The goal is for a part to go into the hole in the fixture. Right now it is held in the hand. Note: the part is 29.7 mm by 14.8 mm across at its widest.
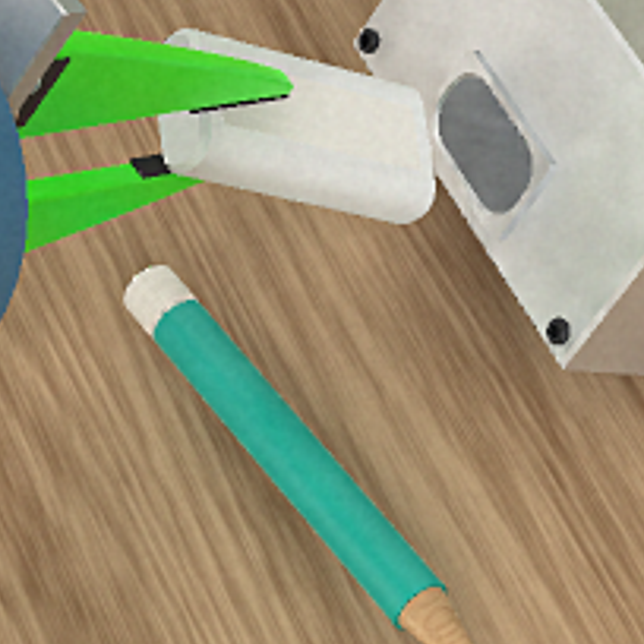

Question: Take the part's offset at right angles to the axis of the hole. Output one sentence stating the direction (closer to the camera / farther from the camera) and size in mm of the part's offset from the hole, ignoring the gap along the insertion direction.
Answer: The part is 4 mm farther from the camera.
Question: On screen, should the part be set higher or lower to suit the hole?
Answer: higher
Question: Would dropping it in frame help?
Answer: No
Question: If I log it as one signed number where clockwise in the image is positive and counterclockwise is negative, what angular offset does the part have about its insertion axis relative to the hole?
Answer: 23.9°
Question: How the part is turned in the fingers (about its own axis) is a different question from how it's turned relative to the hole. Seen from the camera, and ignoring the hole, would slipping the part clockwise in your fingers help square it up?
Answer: No
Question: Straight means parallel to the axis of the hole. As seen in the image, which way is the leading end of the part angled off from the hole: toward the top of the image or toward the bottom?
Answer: bottom
